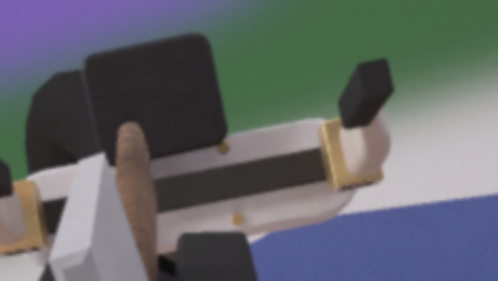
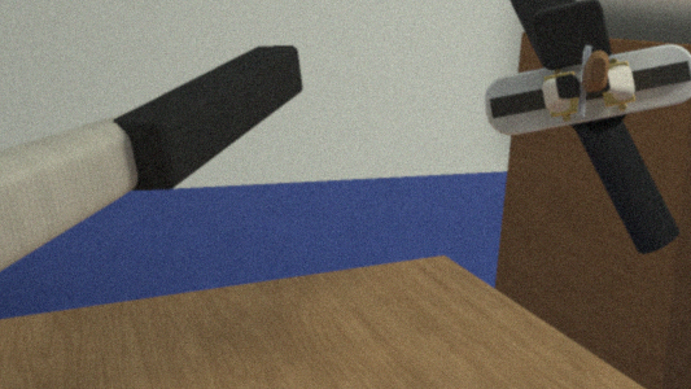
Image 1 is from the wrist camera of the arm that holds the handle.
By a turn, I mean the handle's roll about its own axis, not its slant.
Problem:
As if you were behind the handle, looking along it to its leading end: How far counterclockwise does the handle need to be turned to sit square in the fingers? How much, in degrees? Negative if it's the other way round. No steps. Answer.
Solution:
-17
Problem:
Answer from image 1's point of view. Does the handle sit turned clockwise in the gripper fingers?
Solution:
no
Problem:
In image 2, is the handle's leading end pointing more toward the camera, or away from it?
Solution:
toward
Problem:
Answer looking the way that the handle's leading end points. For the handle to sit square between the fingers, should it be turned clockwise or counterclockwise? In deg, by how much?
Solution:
clockwise, 17°
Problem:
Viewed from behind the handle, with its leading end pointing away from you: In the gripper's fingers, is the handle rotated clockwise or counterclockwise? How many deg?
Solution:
counterclockwise, 17°
